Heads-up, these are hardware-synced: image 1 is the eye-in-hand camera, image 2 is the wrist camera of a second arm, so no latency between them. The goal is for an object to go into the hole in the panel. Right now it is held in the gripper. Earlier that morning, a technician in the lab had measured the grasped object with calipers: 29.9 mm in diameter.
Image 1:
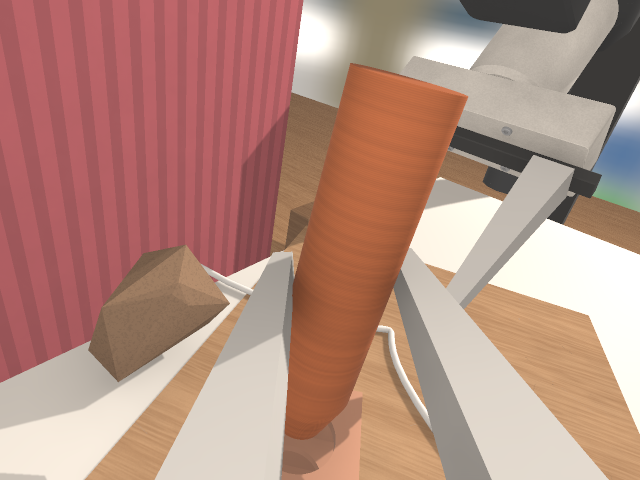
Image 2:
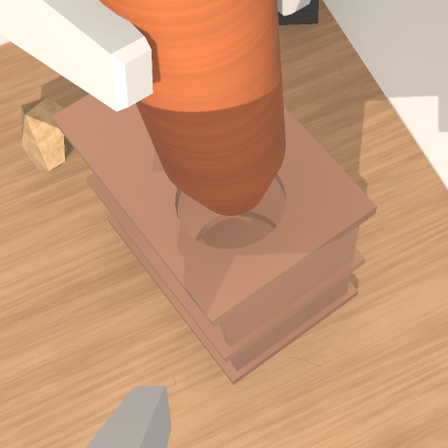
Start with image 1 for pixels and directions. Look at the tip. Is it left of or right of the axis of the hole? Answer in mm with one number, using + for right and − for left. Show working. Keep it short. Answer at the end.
Tip at [299, 417], hole at [296, 434]
Gap along the axis ≈ 8.7 mm
Pushed straight in, it lands at [295, 431]
Its miss has a component of 1.6 px left
Scale that way ≈ 2.59 px/mm
Offset = 1.6 / 2.59 = 0.6 mm
Answer: -0.6

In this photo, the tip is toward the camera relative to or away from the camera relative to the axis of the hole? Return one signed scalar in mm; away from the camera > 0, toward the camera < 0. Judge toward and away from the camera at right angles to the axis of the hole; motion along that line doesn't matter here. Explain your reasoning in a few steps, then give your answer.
Image 1: tip at [299, 417], hole at [296, 434]
Image 2: tip at [231, 182], hole at [230, 199]
Let g be the gap along the axis, d the offset away from image 1's camera, and s the offset to the right in image 1
s ≈ -0.6 mm
In image 1 it looks 5.8 mm out along the axis: 0.57 g + 0.82 d = 5.8
In image 2 it looks 4.1 mm out along the axis: 0.54 g - 0.76 d - 0.36 s = 4.1
Solving: g = 8.7 mm, d = 1.0 mm
Answer: 1.0

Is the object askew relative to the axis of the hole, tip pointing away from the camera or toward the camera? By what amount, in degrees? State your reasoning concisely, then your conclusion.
If it were straight, the object would be seen about 36° from end-on
It's seen about 40° from end-on
Its rear end leans 40 - 36 = 4° away from the camera, so its tip points toward the camera
Answer: Toward, 4°

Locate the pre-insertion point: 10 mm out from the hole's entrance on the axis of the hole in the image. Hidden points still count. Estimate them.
[300, 417]

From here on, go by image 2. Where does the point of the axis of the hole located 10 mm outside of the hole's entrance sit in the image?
[226, 178]

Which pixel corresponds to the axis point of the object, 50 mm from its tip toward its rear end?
[200, 51]

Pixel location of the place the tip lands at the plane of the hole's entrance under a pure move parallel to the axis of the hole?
[234, 200]

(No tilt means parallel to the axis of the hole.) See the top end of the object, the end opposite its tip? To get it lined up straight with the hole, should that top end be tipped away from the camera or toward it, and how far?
Away from the camera, 5 degrees.

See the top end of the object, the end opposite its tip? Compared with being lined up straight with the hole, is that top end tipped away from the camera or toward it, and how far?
Toward the camera, 5 degrees.

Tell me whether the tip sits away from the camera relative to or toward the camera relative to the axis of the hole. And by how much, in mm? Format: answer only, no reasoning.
Toward, 0.6 mm

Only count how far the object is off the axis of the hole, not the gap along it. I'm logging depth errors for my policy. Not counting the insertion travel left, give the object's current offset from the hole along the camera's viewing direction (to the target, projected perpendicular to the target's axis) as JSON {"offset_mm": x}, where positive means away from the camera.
{"offset_mm": -0.6}
